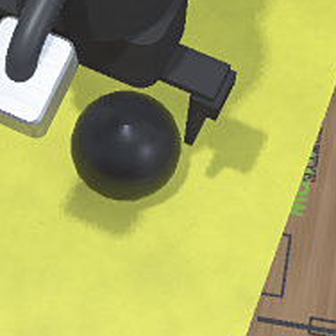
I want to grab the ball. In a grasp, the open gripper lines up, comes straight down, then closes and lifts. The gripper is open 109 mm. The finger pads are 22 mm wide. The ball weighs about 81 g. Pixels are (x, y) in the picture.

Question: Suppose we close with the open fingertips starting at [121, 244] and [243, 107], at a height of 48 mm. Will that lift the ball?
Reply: No
